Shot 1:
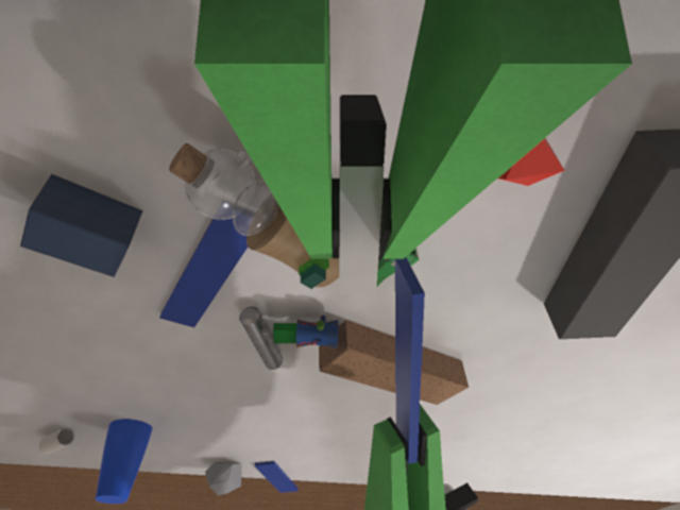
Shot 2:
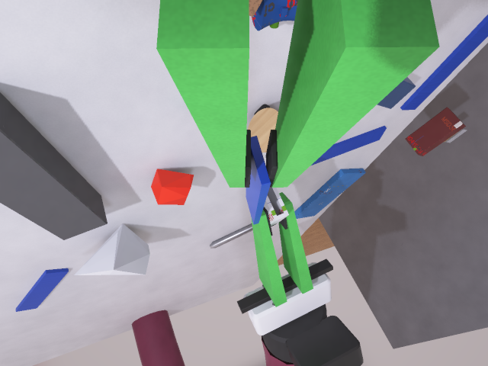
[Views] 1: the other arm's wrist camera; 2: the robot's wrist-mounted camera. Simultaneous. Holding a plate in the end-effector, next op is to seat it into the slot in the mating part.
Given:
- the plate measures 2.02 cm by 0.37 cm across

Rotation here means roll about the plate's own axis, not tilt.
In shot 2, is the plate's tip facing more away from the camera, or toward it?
Away
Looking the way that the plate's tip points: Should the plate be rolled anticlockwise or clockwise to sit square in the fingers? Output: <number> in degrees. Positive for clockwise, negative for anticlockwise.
14.4
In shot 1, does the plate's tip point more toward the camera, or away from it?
Toward
